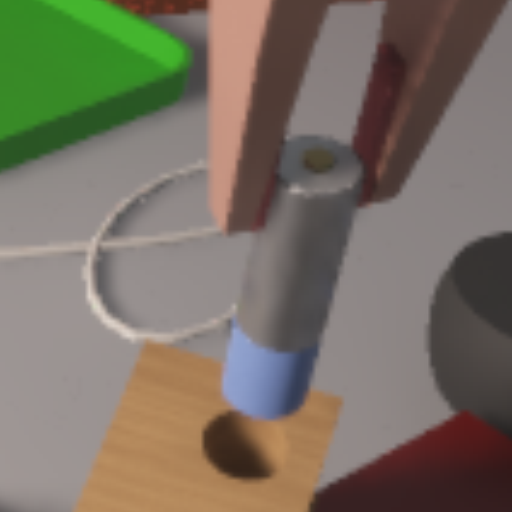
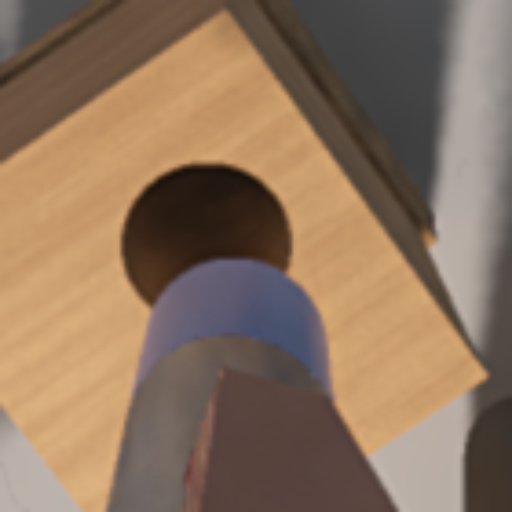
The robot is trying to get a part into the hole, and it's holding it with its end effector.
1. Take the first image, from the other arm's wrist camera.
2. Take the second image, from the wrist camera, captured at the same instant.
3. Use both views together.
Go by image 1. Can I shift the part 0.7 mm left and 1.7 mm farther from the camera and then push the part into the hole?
Not yet. Swing the part's tail end 6° closer to the camera, pivoting on its leading end. Then make that move, and slide it straight in.

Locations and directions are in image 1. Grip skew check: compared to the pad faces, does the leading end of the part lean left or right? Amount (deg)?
Left, 3°
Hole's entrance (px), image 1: (245, 444)
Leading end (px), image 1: (263, 389)
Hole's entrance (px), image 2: (206, 245)
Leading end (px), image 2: (235, 347)
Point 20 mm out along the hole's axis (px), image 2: (215, 342)
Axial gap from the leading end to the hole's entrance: 19.0 mm
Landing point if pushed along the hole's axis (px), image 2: (225, 254)
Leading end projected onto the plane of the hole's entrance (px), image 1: (247, 453)
